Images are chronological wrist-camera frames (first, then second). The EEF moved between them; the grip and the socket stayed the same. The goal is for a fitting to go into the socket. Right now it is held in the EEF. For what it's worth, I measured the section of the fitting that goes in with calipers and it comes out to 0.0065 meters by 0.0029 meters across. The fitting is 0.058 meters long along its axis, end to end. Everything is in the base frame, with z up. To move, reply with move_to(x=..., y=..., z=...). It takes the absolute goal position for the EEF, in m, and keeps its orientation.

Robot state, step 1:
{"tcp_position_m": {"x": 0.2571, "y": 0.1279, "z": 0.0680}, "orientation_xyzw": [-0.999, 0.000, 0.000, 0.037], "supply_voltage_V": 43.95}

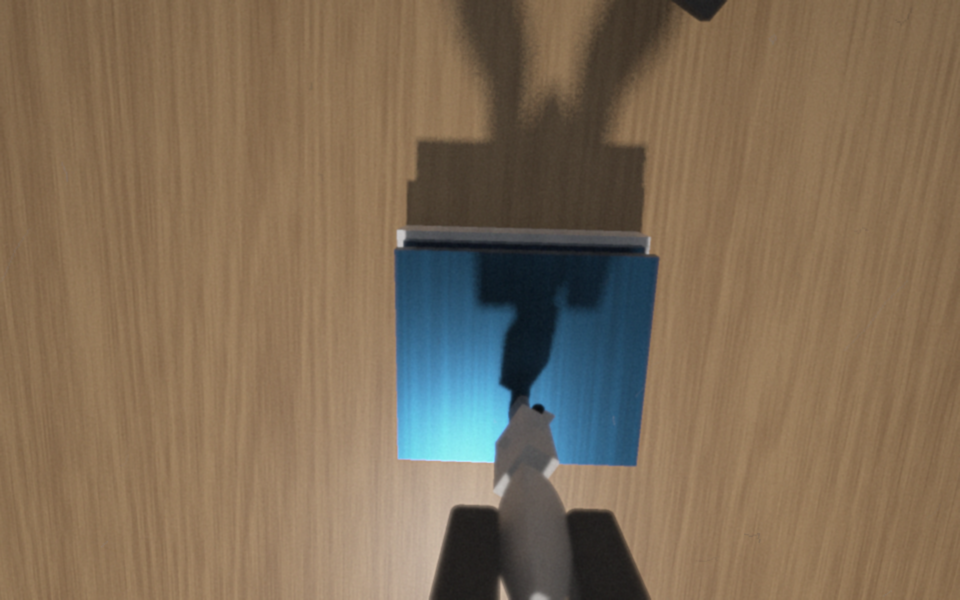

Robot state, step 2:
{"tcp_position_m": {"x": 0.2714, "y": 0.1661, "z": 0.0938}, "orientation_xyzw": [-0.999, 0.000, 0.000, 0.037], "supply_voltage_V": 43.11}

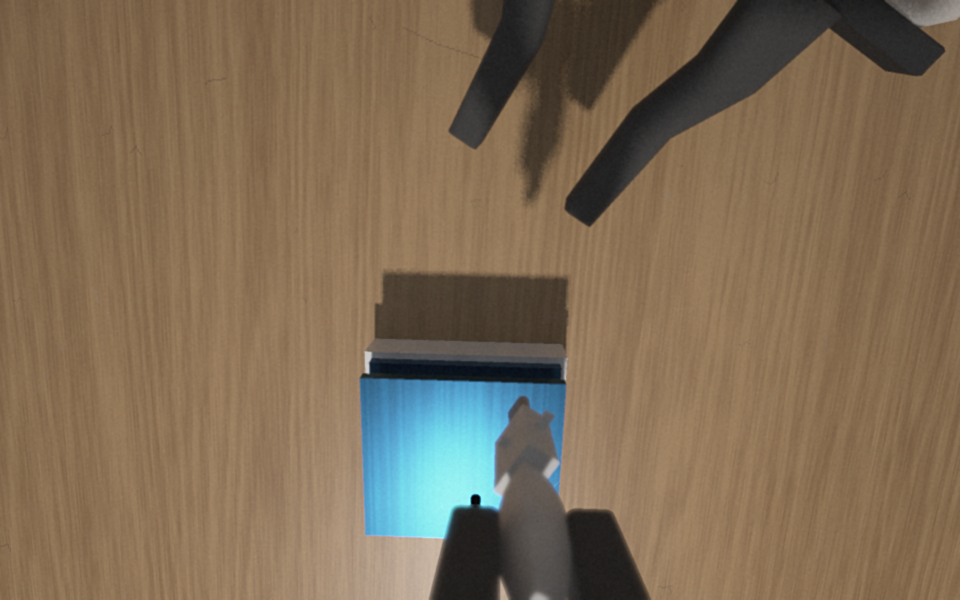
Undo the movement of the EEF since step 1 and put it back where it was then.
move_to(x=0.2571, y=0.1279, z=0.0680)
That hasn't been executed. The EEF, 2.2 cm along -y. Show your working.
Now at {"x": 0.2714, "y": 0.1661, "z": 0.0938}
Move by {"x": 0.0000, "y": -0.0220, "z": 0.0000}
x: 0.2714 + 0.0000 = 0.2714
y: 0.1661 - 0.0220 = 0.1441
z: 0.0938 + 0.0000 = 0.0938
Answer: move_to(x=0.2714, y=0.1441, z=0.0938)
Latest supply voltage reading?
43.11 V
